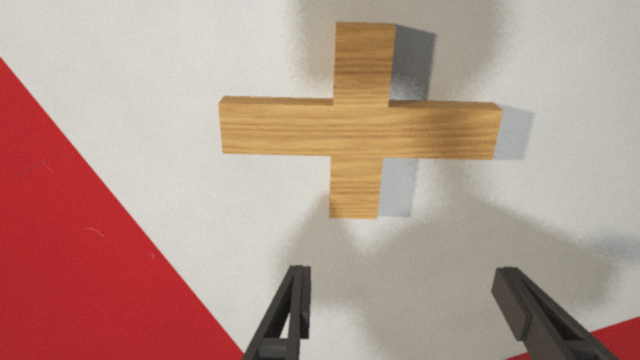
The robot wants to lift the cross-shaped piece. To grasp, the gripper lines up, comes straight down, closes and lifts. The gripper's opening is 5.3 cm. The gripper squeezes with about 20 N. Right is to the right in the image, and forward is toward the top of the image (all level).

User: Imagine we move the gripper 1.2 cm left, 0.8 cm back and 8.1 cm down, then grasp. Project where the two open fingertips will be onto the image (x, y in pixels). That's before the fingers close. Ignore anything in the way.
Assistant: [291, 180] and [403, 181]

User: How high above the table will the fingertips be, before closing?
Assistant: 0.6 cm

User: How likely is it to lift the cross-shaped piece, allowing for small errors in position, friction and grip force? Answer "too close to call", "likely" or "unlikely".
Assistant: likely

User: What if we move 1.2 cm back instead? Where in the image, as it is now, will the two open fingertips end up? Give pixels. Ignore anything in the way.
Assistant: [311, 308] and [485, 310]

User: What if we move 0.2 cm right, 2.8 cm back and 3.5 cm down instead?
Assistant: [319, 276] and [453, 277]
